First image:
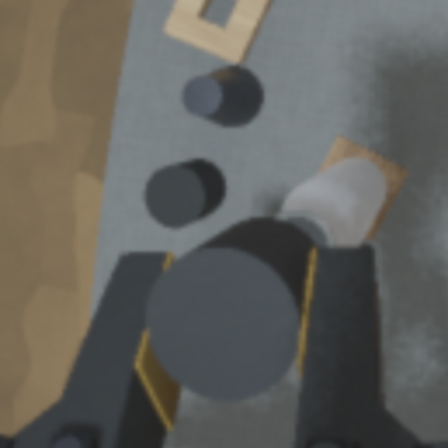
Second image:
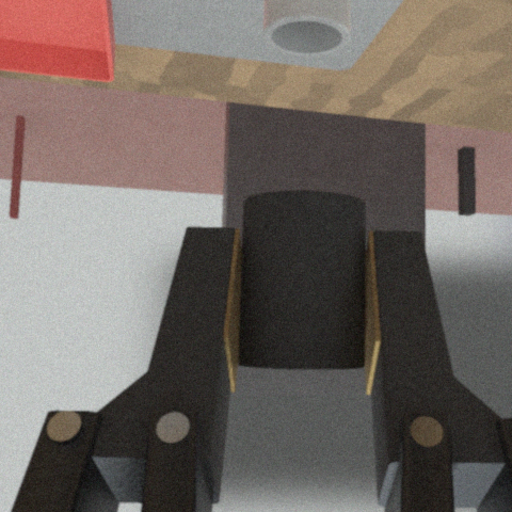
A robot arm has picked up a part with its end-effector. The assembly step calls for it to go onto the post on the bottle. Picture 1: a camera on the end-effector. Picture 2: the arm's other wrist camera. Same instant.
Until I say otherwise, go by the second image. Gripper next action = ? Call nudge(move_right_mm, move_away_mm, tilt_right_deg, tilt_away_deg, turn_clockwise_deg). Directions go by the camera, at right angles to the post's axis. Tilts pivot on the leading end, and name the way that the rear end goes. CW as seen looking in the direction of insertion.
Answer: nudge(-0.3, -0.2, 0, 0, 0)
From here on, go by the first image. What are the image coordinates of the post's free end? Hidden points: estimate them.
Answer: [298, 247]
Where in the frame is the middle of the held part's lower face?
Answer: [265, 279]
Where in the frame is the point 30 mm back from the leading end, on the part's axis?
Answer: [223, 324]
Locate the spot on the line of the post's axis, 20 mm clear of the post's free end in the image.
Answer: [281, 265]
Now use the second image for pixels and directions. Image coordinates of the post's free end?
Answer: [306, 38]
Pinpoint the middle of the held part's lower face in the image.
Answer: [304, 203]
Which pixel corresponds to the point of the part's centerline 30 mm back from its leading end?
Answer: [301, 358]
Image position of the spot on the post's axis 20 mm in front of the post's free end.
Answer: [304, 135]
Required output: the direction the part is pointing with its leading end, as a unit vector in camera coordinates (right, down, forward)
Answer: [0.02, -0.99, 0.11]
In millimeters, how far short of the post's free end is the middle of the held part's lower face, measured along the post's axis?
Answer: 33.6 mm
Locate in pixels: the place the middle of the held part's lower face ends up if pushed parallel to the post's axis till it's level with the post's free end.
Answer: [308, 38]
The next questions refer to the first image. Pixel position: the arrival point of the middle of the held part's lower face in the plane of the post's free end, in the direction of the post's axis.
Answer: [296, 246]
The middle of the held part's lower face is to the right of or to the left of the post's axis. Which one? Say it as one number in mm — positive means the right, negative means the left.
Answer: -0.3
